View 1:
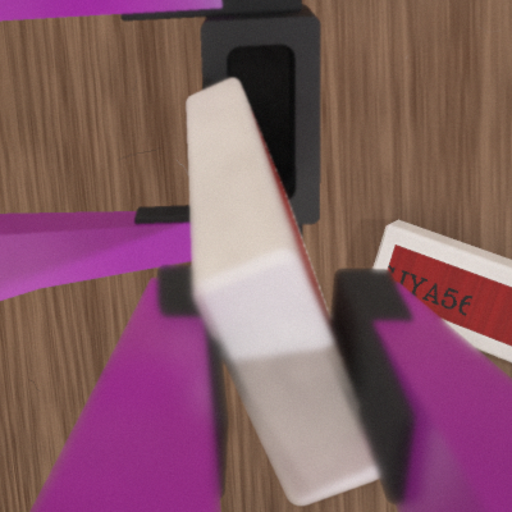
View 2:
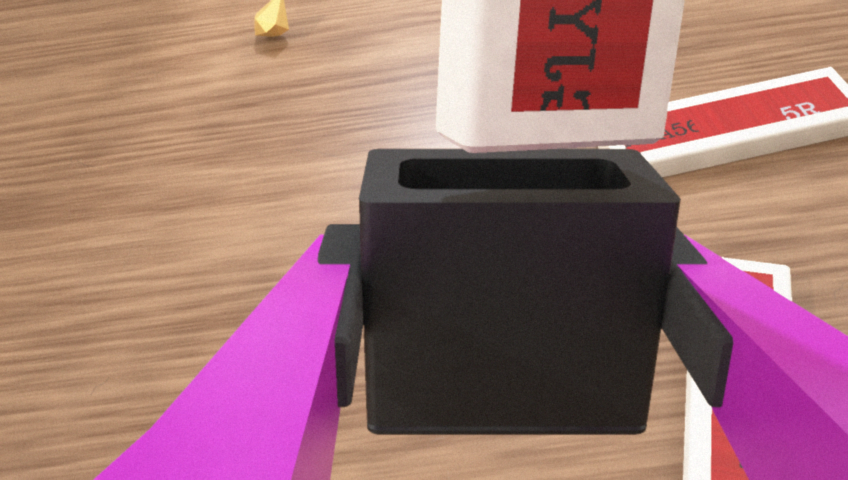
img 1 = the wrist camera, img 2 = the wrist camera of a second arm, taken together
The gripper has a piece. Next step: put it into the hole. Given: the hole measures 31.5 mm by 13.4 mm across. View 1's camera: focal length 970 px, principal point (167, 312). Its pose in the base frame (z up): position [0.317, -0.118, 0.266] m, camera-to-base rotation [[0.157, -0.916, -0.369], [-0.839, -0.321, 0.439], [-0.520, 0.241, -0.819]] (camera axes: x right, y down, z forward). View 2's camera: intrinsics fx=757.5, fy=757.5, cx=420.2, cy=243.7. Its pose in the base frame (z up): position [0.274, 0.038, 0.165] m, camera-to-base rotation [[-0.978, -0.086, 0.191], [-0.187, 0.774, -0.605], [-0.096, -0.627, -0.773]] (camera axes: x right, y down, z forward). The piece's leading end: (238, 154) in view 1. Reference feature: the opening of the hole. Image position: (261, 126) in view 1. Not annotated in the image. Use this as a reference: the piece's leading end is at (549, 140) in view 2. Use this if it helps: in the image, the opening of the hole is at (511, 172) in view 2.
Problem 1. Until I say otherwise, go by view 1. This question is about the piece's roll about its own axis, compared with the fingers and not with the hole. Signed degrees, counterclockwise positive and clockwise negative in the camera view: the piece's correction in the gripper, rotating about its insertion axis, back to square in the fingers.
-25°

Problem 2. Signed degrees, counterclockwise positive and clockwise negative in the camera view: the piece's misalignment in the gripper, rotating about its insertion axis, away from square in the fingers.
25°

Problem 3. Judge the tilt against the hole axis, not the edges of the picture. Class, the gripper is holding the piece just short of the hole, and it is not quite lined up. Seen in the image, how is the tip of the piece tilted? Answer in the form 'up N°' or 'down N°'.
up 2°

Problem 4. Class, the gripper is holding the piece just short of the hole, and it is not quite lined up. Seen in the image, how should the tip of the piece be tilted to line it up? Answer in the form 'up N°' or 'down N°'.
down 2°

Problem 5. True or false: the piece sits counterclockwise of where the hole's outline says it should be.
True.

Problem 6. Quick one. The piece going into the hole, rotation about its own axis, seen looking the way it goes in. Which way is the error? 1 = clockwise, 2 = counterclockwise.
2

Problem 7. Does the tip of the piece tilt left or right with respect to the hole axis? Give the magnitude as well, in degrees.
left, 4°

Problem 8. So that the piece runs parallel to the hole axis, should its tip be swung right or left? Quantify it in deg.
right, 4°

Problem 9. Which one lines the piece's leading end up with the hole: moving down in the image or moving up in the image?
up

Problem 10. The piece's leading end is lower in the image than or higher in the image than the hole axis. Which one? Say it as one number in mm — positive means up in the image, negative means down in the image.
-4.5

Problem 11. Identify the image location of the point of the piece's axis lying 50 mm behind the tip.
(258, 238)

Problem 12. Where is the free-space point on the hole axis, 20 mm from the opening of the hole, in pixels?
(263, 146)

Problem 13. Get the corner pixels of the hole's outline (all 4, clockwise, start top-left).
(225, 46), (295, 43), (296, 201), (230, 203)

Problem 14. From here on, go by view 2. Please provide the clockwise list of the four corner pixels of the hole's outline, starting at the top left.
(399, 158), (612, 158), (635, 189), (397, 189)

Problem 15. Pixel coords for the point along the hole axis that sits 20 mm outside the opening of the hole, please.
(518, 26)

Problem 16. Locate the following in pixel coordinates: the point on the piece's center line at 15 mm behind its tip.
(562, 21)

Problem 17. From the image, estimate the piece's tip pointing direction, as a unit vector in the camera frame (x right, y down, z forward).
[-0.04, 0.94, 0.35]

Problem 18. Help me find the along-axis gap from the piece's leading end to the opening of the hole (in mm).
6.1 mm

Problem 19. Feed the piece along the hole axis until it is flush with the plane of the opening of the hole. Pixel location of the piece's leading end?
(546, 184)

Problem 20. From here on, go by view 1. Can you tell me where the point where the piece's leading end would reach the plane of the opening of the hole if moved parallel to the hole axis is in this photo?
(239, 148)

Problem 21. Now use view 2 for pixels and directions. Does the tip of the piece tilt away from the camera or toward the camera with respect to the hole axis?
toward

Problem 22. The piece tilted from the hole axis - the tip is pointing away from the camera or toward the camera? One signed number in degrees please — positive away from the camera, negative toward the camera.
-4
